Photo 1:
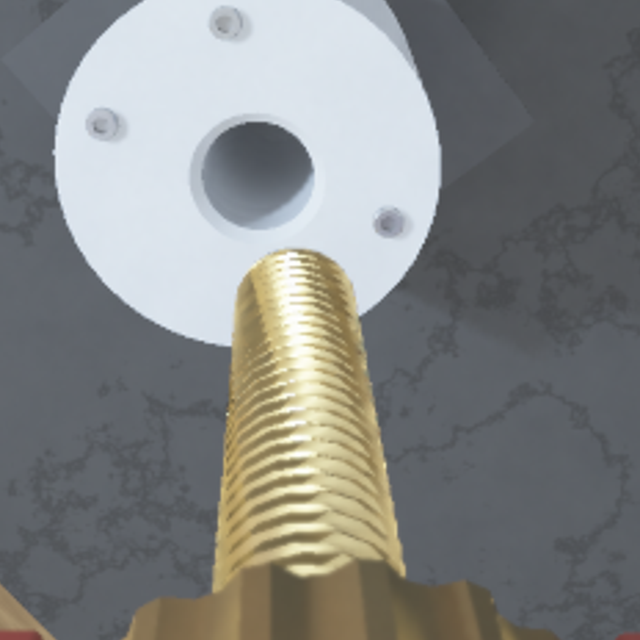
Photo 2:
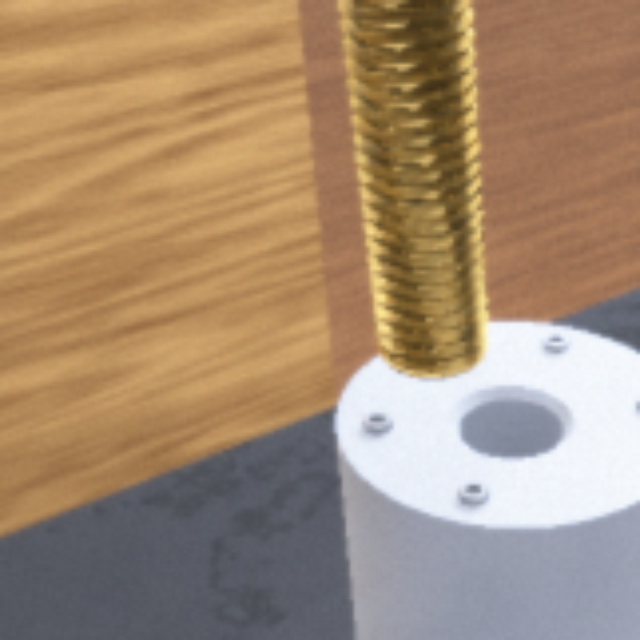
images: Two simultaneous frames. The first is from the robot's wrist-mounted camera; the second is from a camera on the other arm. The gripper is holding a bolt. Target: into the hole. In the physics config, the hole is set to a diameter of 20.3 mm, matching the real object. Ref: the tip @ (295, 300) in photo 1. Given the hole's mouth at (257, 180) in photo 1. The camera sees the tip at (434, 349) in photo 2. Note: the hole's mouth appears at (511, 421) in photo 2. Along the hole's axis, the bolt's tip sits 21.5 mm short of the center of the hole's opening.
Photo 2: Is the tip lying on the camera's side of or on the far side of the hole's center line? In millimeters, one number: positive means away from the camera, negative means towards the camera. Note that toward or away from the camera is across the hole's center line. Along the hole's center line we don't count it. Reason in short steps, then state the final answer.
Photo 2: tip at (434, 349), hole at (511, 421)
Photo 1: tip at (295, 300), hole at (257, 180)
Let g be the gap along the axis, d the offset away from photo 2's camera, and s the offset to the right in photo 2
s ≈ -13.9 mm
In photo 2 it looks 12.8 mm out along the axis: 0.81 g + 0.59 d + 0.02 s = 12.8
In photo 1 it looks 10.7 mm across the axis (right is positive): -0.97 d - 0.24 s = 10.7
Solving: g = 21.7 mm, d = -7.6 mm
So: -7.6

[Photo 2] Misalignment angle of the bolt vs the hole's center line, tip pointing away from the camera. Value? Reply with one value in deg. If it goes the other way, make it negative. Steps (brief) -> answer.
If it were straight, the bolt would be seen about 57° from end-on
It's seen about 53° from end-on
Its tail end leans 57 - 53 = 4° towards the camera, so its tip points away from the camera
So: 4

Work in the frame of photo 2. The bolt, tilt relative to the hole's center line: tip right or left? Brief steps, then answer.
Tip at (434, 349)
50 mm back along its center line: (413, 93)
If it were straight, that would be at (422, 85)
The difference has a component of 9.2 px left
At about 6.52 px/mm, that's 9.2 / 6.52 = 1.4 mm
Its tail end leans asin(1.4 / 50) = 2° that way, so its tip points right
So: Right

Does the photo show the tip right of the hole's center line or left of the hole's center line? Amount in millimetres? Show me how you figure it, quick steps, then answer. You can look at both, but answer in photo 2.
Tip at (434, 349), hole at (511, 421)
Gap along the axis ≈ 21.5 mm
Pushed straight in, it lands at (438, 444)
Its miss has a component of 73.9 px left
Scale that way ≈ 5.32 px/mm
Offset = 73.9 / 5.32 = 13.9 mm
So: Left, 13.9 mm
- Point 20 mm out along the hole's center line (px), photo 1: (248, 216)
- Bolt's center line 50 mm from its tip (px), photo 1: (304, 480)
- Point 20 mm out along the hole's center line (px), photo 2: (511, 334)
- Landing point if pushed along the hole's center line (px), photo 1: (300, 253)

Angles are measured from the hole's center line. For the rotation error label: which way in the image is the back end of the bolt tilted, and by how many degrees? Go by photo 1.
Right, 4°

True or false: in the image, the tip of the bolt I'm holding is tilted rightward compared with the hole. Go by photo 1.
False

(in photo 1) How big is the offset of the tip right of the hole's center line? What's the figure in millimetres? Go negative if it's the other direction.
9.7
